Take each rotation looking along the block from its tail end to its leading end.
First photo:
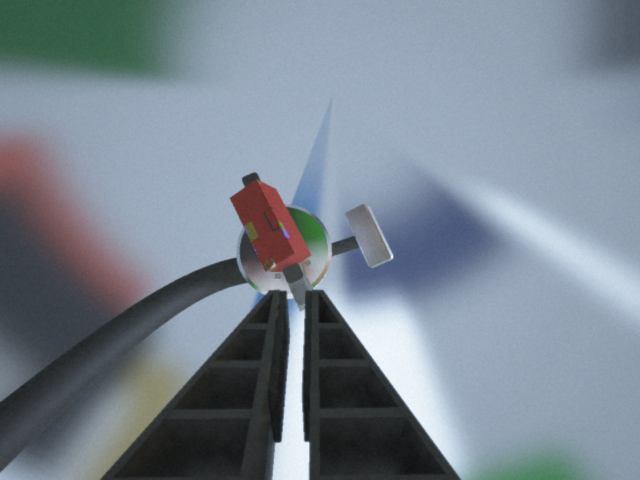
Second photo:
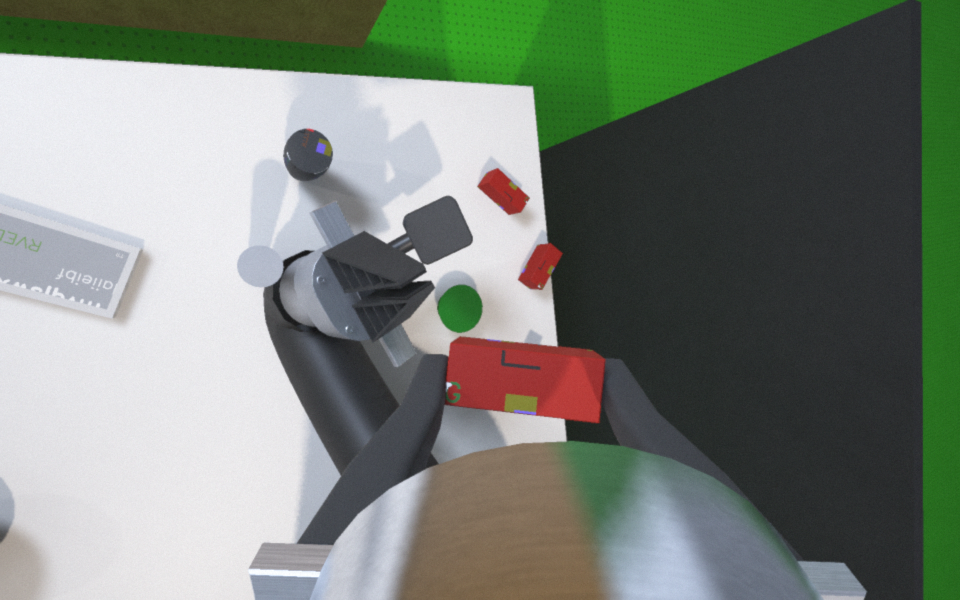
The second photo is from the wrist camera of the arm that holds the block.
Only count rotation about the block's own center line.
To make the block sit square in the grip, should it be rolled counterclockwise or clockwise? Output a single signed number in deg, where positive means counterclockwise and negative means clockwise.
4
